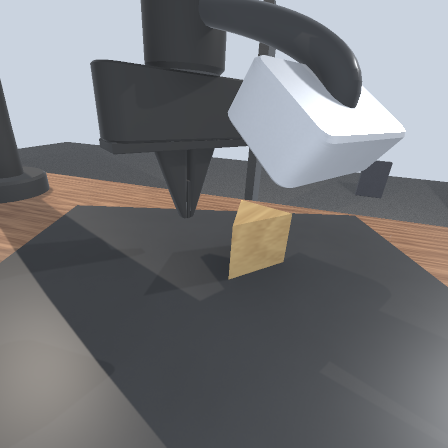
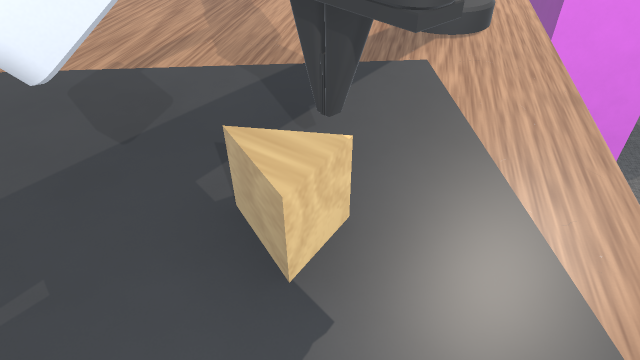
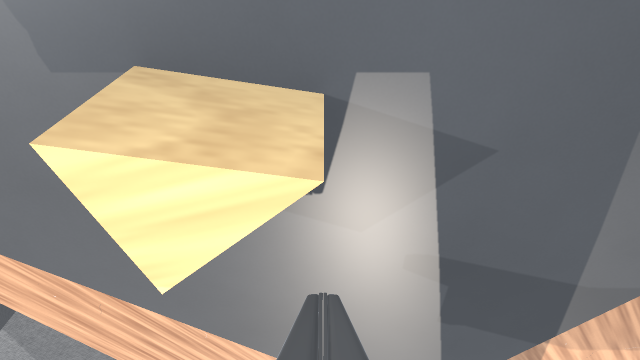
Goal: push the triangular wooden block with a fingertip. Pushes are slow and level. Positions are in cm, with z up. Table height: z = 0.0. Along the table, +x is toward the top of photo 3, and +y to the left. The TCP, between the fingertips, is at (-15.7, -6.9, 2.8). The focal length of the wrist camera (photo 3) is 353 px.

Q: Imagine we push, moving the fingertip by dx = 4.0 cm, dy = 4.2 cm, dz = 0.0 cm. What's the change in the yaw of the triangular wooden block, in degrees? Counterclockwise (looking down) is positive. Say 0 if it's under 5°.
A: -46

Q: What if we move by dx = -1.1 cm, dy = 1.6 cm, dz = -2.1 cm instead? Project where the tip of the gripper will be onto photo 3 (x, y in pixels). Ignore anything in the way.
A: (280, 270)

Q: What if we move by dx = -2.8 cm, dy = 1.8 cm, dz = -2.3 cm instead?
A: (278, 293)

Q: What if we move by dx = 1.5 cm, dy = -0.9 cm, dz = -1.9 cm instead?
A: (351, 224)

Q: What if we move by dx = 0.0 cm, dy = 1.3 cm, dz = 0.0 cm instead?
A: (282, 300)

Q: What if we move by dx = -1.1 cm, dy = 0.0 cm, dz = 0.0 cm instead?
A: (322, 321)

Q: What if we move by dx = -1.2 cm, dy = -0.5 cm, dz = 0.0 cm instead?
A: (337, 323)
